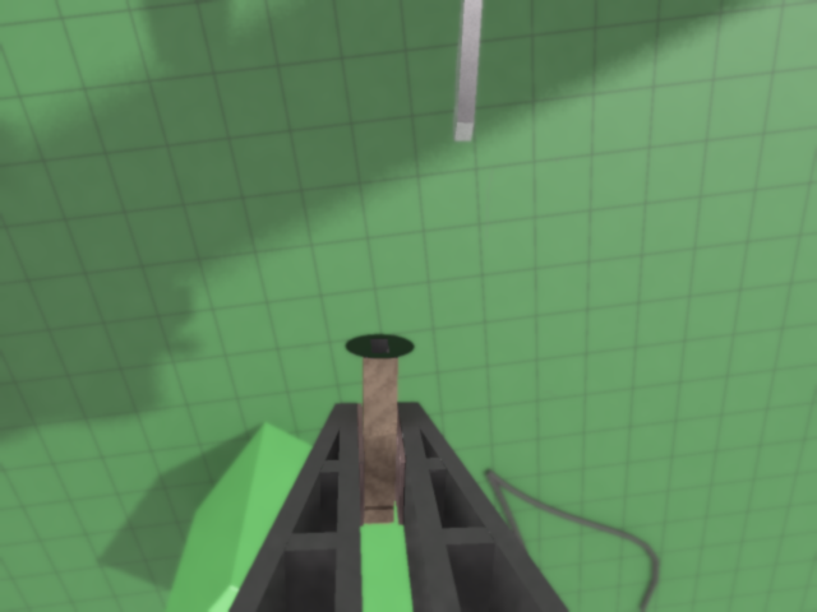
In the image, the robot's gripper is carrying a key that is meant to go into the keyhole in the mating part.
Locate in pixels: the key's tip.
(462, 140)
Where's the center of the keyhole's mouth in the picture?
(379, 345)
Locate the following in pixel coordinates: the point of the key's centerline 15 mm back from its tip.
(467, 43)
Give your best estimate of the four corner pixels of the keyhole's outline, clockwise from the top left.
(370, 339), (387, 338), (389, 353), (371, 353)
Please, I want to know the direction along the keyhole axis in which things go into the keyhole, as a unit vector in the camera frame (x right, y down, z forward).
[-0.03, 0.95, 0.30]
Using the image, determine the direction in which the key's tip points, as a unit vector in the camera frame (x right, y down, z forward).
[-0.04, 0.95, 0.32]
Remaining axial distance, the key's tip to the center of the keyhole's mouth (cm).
3.63 cm
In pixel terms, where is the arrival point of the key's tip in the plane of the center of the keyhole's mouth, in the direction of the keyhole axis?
(451, 343)
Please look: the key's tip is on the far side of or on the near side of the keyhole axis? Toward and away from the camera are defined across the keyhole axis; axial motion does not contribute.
Far side
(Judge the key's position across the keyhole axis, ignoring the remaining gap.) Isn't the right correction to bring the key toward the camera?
Yes
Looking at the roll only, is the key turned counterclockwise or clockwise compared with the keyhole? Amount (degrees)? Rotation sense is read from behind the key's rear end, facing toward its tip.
Clockwise, 3°
